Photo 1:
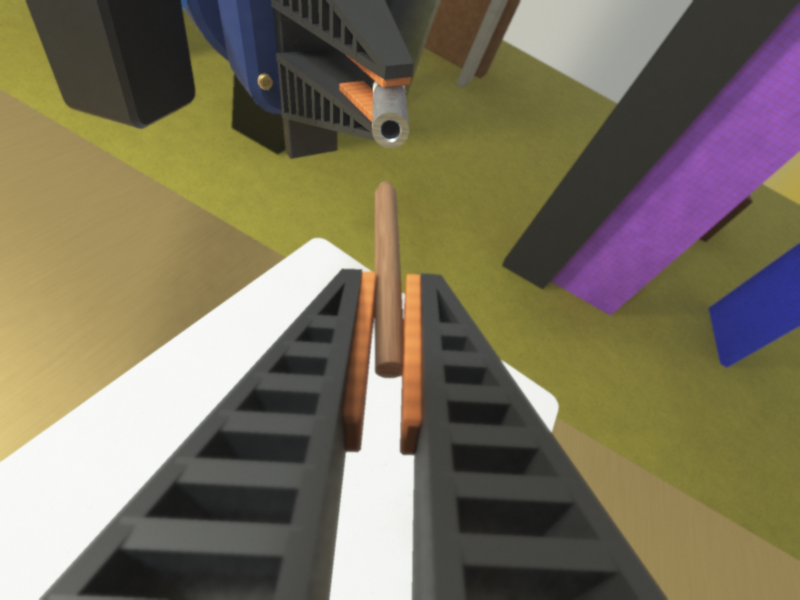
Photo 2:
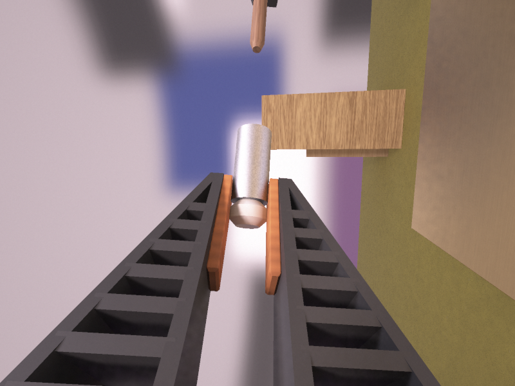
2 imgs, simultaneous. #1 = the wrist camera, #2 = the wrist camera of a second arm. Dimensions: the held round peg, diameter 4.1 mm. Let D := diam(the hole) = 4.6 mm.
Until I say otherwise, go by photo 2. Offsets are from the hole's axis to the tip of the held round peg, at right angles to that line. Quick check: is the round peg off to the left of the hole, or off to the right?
It's off to the left.
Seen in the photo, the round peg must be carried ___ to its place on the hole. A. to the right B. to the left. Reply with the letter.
A
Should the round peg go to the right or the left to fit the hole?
It should go to the right.
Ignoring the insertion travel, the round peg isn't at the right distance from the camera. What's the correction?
Move it farther from the camera.
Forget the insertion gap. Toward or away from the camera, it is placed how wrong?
Too much toward the camera
